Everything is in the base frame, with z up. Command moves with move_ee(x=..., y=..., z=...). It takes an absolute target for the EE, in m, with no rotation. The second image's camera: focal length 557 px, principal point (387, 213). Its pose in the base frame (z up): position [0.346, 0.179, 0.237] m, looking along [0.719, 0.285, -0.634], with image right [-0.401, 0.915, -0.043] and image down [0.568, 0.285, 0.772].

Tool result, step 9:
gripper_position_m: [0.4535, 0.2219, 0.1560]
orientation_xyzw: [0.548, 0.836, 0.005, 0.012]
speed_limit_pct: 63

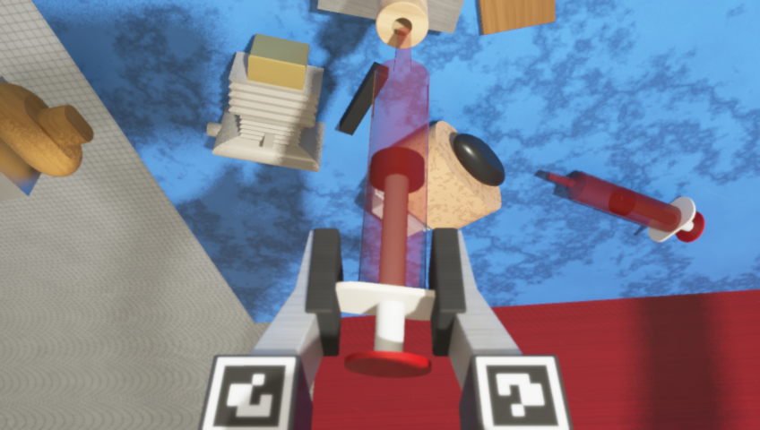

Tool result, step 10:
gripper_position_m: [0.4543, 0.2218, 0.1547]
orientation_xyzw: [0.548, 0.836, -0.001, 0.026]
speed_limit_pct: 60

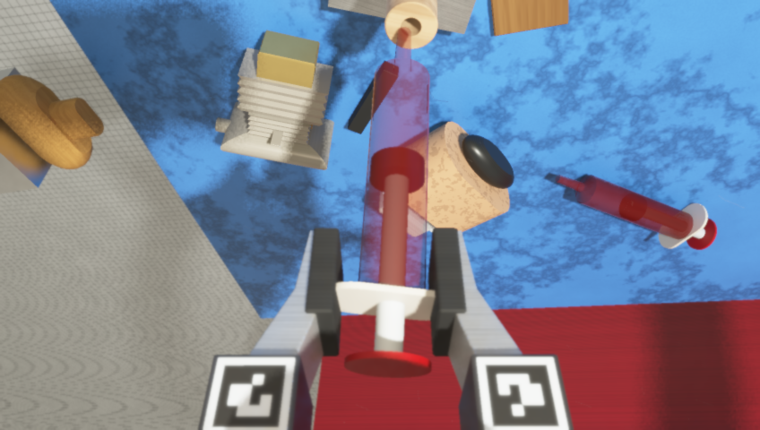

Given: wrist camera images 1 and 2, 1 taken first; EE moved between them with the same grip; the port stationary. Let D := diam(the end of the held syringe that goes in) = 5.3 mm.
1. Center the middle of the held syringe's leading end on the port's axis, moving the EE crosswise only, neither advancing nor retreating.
move_ee(x=0.4521, y=0.2232, z=0.1547)
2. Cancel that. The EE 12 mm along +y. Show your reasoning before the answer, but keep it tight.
Now at [0.4543, 0.2218, 0.1547]
Move by [0.0000, 0.0120, 0.0000]
x: 0.4543 + 0.0000 = 0.4543
y: 0.2218 + 0.0120 = 0.2338
z: 0.1547 + 0.0000 = 0.1547
=> move_ee(x=0.4543, y=0.2338, z=0.1547)
